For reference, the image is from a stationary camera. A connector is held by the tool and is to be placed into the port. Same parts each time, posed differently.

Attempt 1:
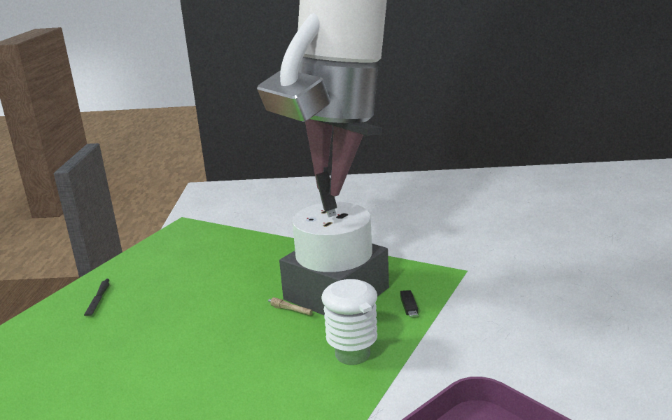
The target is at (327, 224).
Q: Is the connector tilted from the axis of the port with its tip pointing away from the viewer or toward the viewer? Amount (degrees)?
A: toward, 7°
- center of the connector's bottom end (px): (332, 216)

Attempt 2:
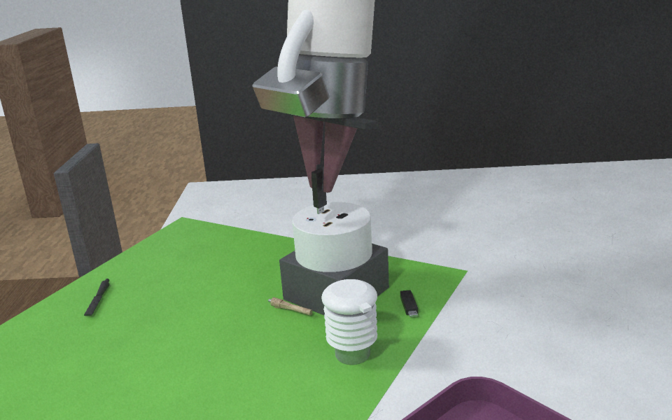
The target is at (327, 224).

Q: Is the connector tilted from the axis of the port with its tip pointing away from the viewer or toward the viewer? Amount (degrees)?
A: away, 2°
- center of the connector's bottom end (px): (320, 212)

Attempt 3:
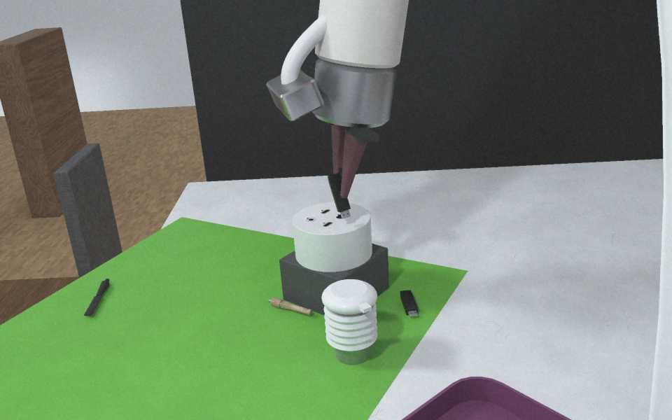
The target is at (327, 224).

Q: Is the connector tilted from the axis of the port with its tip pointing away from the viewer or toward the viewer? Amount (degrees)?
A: toward, 14°
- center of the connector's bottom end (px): (346, 217)

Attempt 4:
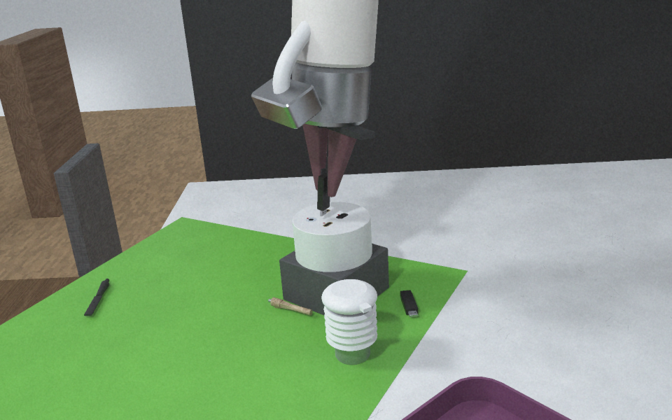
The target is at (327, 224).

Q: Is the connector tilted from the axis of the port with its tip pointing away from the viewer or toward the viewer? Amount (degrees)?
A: away, 5°
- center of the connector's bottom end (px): (323, 214)

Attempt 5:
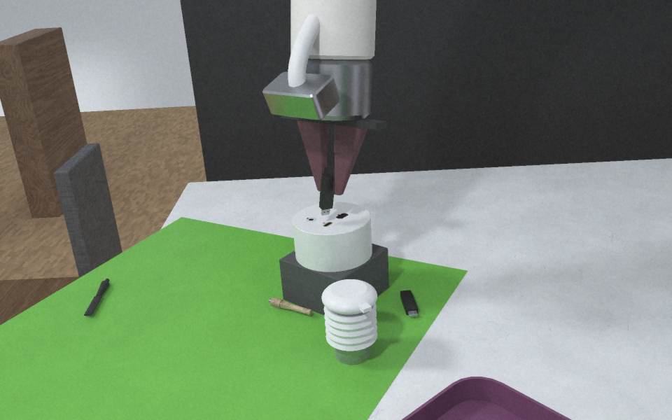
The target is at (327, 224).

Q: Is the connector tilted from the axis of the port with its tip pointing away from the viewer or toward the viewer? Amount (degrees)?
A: away, 4°
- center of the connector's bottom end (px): (325, 214)
